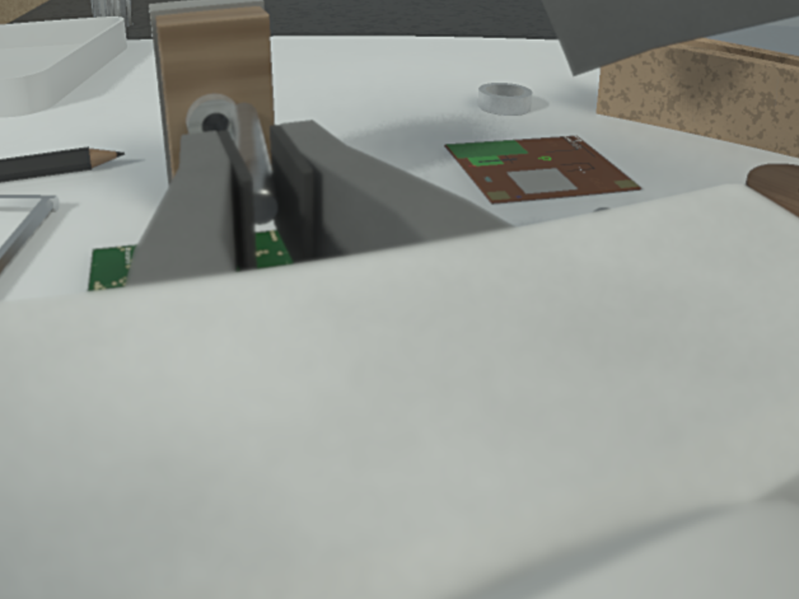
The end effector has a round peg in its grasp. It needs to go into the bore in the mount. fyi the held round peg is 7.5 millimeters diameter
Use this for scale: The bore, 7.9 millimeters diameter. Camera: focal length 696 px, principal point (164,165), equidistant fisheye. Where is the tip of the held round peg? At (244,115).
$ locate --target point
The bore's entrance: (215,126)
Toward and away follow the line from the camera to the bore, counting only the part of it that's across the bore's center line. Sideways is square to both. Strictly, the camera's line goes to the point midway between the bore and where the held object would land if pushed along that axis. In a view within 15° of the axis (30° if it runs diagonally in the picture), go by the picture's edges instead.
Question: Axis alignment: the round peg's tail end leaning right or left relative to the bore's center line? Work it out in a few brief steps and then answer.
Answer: Tip at (244,115)
50 mm back along its center line: (257,190)
If it were straight, that would be at (280,189)
The difference has a component of 21.9 px left
At about 4.85 px/mm, that's 21.9 / 4.85 = 4.5 mm
Its tail end leans asin(4.5 / 50) = 5° that way, so its tip points right
Answer: Left
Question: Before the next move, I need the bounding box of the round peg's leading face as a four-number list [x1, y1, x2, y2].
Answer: [230, 102, 257, 128]
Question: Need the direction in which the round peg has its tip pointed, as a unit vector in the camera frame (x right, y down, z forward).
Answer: [0.05, -0.38, 0.92]
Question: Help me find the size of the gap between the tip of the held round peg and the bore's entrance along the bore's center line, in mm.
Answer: 0.5 mm
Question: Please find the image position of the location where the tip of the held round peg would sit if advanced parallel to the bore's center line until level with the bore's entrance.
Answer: (243,114)
